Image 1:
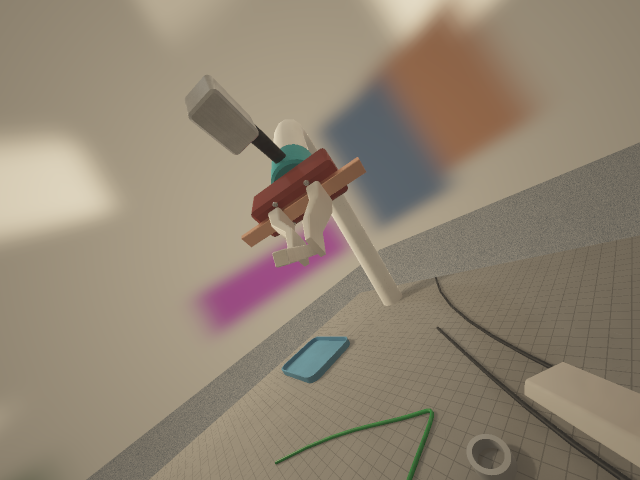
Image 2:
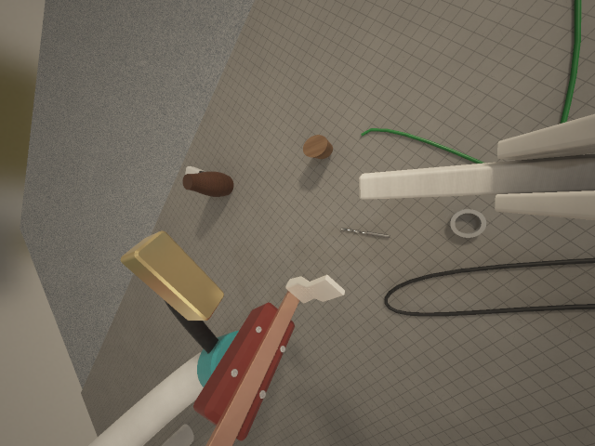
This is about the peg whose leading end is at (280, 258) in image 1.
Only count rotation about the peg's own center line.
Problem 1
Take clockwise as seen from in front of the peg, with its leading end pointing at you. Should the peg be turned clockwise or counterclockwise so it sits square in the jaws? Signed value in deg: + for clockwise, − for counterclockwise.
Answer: -13
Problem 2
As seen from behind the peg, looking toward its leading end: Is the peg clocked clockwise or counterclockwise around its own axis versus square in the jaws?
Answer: counterclockwise
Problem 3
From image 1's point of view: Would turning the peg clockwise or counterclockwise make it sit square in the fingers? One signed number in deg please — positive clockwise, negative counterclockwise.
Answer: -13
